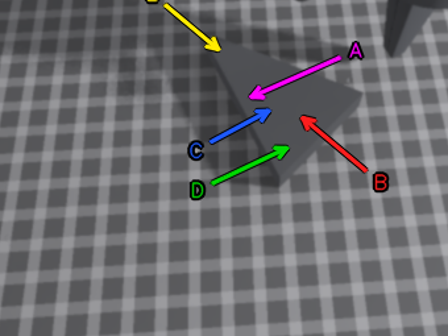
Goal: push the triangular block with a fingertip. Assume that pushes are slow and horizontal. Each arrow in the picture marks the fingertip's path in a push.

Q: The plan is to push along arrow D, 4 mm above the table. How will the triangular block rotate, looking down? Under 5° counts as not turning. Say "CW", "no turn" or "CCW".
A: CCW
